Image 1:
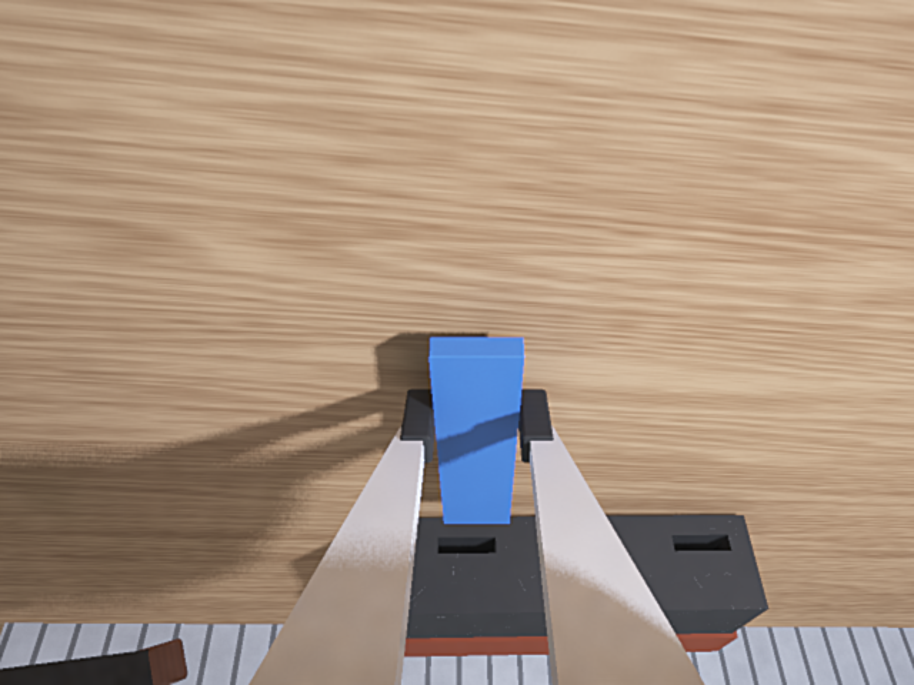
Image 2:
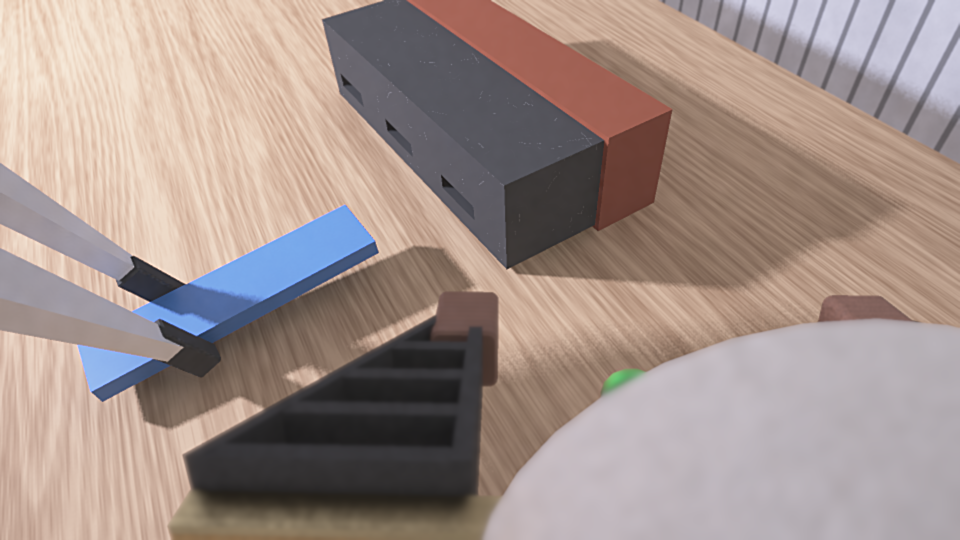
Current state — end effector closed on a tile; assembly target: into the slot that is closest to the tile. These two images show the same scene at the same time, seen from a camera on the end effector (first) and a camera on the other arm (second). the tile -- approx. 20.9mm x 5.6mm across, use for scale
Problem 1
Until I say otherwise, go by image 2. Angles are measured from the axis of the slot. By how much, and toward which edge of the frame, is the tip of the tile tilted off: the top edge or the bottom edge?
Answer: 3.8° toward the top edge
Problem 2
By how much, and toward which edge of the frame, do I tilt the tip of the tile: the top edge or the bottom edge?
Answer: 3.8° toward the bottom edge
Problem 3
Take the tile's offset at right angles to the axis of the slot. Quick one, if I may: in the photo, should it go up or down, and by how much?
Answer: Down, 3.2 mm
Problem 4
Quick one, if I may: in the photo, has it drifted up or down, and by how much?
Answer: Up, 3.2 mm
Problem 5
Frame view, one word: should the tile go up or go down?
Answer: down
